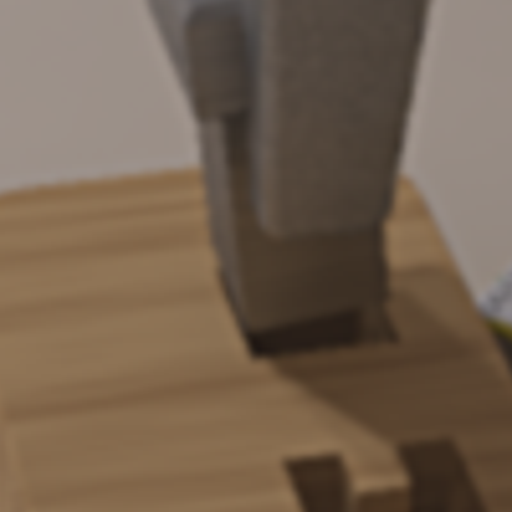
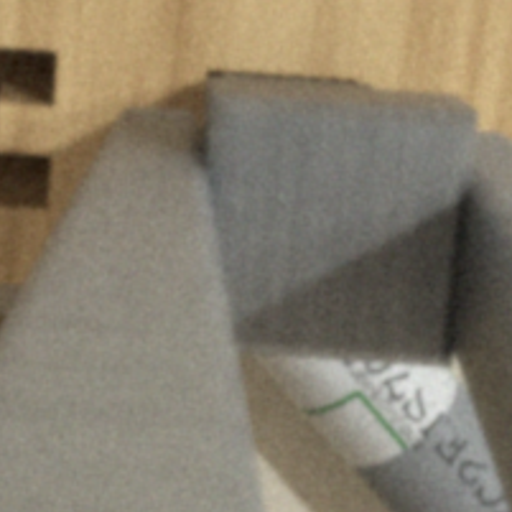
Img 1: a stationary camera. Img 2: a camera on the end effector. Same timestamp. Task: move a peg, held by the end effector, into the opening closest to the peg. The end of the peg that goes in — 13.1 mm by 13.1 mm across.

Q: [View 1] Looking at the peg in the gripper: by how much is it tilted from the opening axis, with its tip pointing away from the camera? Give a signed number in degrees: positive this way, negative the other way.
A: 2
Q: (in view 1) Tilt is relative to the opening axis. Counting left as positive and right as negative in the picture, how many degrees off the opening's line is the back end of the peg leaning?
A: 7°
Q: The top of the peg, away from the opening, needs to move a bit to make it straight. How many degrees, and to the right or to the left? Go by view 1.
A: 7° to the right
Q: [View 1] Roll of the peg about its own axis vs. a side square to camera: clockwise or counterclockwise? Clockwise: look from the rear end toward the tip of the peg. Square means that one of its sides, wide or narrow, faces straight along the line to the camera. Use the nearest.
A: Counterclockwise
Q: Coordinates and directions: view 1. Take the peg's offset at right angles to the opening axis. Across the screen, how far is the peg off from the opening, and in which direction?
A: 0.7 mm to the left
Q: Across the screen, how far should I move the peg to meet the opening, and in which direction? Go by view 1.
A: 0.7 mm to the right
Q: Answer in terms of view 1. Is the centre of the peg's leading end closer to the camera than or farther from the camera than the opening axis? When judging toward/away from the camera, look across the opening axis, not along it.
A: Farther
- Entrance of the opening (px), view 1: (306, 304)
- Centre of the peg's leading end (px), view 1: (299, 272)
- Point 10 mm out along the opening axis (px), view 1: (310, 214)
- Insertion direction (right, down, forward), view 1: [0.03, 0.82, 0.57]
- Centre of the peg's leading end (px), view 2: (289, 151)
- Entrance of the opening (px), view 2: (275, 146)
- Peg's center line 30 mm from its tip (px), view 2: (325, 218)
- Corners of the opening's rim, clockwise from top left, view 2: (206, 69), (358, 79), (341, 222), (194, 212)
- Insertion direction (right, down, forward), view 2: [0.06, -0.30, 0.95]
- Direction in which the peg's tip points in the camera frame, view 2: [0.05, -0.18, 0.98]
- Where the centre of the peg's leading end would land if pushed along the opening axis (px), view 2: (286, 142)
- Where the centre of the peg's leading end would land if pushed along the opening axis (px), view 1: (298, 298)
